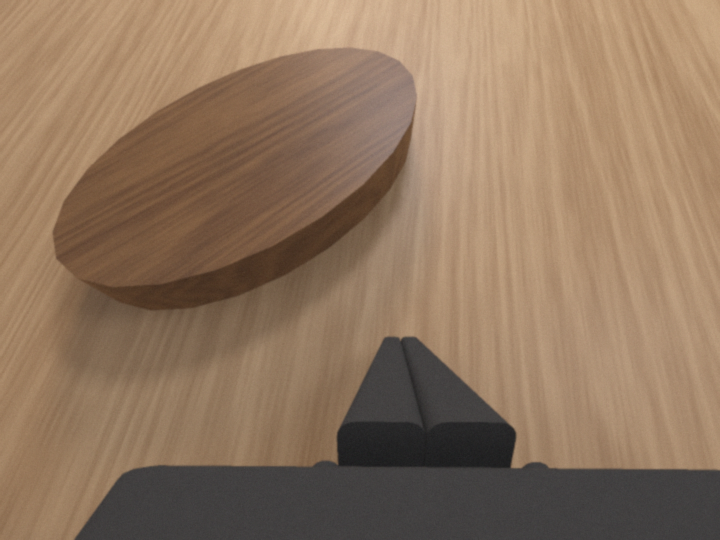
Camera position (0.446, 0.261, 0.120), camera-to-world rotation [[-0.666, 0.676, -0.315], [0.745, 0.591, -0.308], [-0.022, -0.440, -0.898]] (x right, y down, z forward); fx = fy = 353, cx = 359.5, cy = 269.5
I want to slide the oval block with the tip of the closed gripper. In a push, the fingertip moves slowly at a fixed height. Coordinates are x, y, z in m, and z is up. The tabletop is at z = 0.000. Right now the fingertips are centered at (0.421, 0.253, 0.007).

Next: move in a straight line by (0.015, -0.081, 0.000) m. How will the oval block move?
It slides, and turns clockwise by about 20° (seen from above).

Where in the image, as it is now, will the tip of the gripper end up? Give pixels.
(204, 242)

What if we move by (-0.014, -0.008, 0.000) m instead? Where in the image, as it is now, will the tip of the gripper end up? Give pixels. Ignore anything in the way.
(407, 308)

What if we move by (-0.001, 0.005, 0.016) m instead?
(420, 354)
